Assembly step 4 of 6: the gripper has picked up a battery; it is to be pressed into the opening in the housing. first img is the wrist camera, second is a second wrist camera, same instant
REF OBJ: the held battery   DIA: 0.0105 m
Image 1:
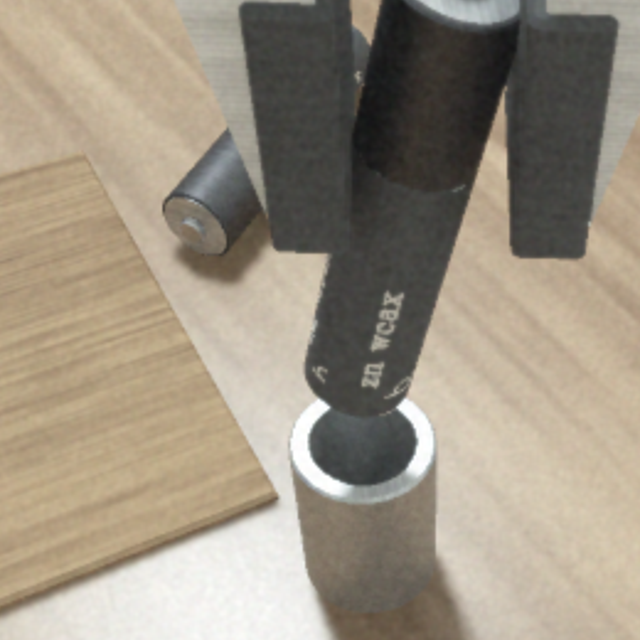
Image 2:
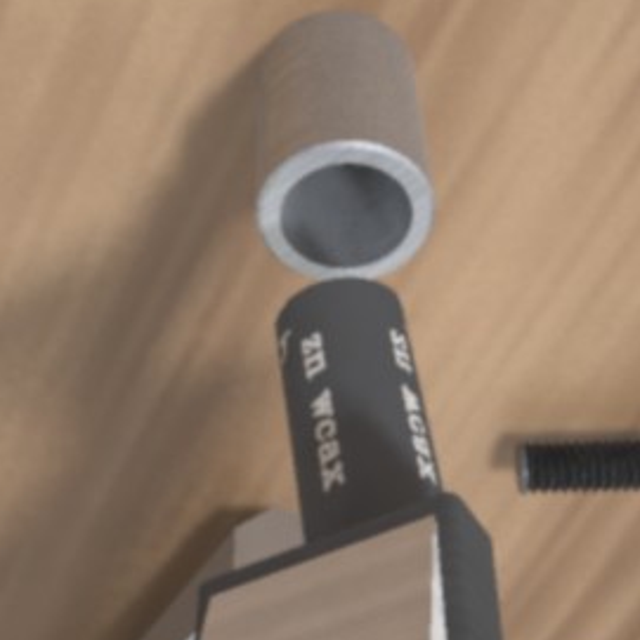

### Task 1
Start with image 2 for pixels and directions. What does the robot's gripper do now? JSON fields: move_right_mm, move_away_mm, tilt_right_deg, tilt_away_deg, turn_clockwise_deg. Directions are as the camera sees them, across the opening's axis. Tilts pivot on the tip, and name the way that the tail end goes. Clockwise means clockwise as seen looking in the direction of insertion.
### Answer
{"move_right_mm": 1.2, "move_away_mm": -0.5, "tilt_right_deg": -6, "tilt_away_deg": -11, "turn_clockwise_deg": 0}

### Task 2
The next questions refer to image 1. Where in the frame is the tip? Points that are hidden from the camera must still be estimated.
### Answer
(356,377)

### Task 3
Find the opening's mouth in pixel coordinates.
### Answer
(362,441)

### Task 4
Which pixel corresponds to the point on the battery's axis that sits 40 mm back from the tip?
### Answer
(448,27)

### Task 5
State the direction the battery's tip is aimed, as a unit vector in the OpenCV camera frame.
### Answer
[-0.28, 0.52, 0.81]

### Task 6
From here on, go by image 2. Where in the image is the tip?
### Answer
(338,314)

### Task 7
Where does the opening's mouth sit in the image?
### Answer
(346,216)

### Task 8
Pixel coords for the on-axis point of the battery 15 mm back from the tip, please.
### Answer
(368,482)

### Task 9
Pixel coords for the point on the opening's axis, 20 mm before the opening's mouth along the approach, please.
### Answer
(358,383)

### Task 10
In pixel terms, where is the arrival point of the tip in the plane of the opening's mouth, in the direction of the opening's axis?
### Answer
(332,222)

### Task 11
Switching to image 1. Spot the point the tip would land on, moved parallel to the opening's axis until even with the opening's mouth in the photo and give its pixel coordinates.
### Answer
(361,451)
